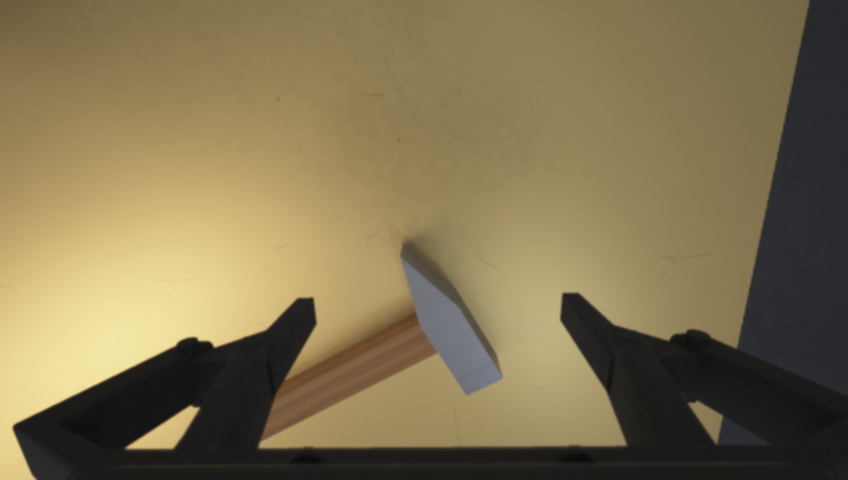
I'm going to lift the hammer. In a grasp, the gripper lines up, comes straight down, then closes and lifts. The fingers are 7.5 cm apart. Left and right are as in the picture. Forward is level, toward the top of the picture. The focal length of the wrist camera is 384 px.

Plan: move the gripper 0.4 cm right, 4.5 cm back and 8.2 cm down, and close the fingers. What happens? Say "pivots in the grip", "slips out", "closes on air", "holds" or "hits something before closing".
holds
